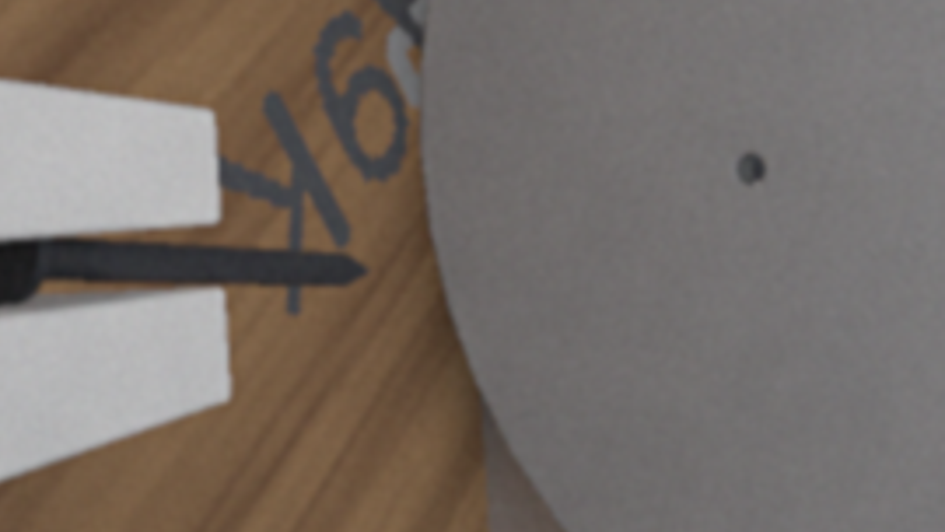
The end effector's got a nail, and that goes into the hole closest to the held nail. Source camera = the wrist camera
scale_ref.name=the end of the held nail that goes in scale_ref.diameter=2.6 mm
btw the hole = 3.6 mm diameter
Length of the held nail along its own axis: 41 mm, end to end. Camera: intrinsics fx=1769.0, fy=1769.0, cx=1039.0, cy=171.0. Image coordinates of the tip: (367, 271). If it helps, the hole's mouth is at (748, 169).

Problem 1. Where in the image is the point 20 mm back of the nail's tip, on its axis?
(213, 265)
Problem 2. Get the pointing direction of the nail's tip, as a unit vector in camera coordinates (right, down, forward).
[0.13, 0.08, 0.99]
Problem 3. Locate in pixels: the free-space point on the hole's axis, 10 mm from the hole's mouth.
(713, 172)
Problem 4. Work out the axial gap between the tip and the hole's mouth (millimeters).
69.8
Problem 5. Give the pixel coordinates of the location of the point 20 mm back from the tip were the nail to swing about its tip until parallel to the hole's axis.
(184, 297)
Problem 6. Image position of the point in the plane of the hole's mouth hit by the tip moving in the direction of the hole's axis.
(732, 219)
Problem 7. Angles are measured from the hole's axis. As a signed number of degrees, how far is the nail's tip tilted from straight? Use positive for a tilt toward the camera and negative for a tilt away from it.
-7°
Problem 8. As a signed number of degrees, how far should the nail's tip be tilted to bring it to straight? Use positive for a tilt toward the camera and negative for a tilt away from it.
+7°
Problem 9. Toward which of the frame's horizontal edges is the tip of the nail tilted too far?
Toward the bottom edge
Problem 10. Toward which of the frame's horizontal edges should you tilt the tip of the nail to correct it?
Toward the top edge
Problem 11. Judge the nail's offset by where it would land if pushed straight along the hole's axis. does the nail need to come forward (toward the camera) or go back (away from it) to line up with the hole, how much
forward, 2.7 mm
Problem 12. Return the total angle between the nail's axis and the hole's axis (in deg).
9
